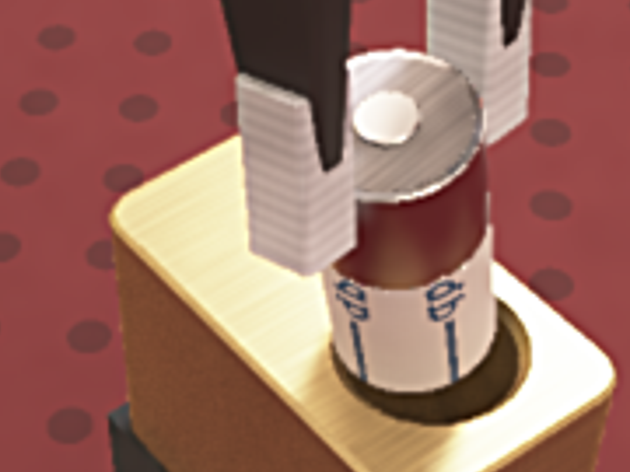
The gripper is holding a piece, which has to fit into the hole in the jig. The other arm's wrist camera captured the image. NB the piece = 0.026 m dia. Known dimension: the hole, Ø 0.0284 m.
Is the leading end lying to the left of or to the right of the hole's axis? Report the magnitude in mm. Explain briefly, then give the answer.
Leading end at (413, 323), hole at (431, 347)
Gap along the axis ≈ 2.5 mm
Pushed straight in, it lands at (412, 333)
Its miss has a component of 20.5 px to the left
Scale that way ≈ 6.3 px/mm
Offset = 20.5 / 6.3 = 3.3 mm
Final answer: 3.3 mm left

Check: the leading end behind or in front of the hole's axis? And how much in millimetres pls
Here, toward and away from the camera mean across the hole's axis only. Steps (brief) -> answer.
Leading end at (413, 323), hole at (431, 347)
Gap along the axis ≈ 2.5 mm
Pushed straight in, it lands at (412, 333)
Its miss has a component of 11.8 px away from the viewer
Scale that way ≈ 4.69 px/mm
Offset = 11.8 / 4.69 = 2.5 mm
Final answer: 2.5 mm behind

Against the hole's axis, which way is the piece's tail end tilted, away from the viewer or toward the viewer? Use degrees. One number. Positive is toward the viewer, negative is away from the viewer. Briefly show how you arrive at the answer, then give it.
Leading end at (413, 323)
50 mm back along its center line: (387, 122)
If it were straight, that would be at (436, 80)
The difference has a component of 39.7 px toward the viewer
At about 4.9 px/mm, that's 39.7 / 4.9 = 8.1 mm
Its tail end leans asin(8.1 / 50) = 9° that way, so its leading end points away from the viewer
Final answer: 9
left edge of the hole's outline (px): (342, 338)
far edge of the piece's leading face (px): (418, 256)
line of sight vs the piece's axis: 33 deg
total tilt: 12 deg
